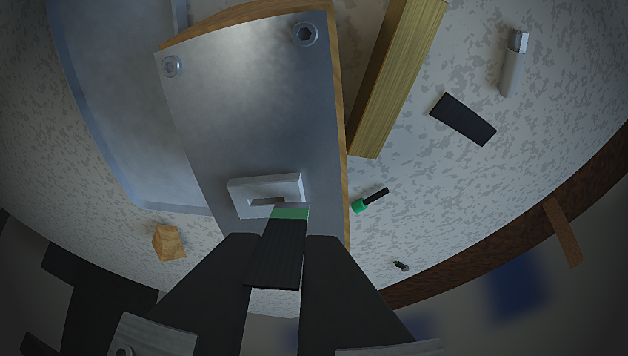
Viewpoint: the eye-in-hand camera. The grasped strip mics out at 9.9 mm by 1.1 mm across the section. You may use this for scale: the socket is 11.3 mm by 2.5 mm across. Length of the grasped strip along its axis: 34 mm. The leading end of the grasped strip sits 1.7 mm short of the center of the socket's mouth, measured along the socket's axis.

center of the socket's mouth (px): [266, 201]
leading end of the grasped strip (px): [292, 203]
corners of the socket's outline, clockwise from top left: [248, 199], [283, 197], [284, 203], [250, 206]
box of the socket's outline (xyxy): [248, 197, 284, 206]
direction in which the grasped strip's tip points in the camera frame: [0.02, -0.35, 0.93]
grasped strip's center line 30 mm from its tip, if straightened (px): [279, 296]
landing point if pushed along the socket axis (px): [293, 199]
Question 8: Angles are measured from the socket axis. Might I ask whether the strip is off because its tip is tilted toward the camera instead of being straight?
No
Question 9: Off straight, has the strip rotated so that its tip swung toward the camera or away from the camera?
Away from the camera
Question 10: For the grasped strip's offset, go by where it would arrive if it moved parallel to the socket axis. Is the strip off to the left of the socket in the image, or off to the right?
It's off to the right.
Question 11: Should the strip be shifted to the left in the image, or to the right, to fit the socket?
It should be shifted to the left.
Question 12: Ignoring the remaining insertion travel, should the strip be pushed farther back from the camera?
Yes.
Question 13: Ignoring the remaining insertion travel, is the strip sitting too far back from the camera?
No.
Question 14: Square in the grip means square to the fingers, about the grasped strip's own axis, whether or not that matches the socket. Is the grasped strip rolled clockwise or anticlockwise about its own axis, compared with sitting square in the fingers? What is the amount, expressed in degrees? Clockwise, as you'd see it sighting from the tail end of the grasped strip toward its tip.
0°
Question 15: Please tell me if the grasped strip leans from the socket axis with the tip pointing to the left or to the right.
right
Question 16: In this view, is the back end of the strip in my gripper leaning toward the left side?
Yes
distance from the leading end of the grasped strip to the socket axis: 8 mm
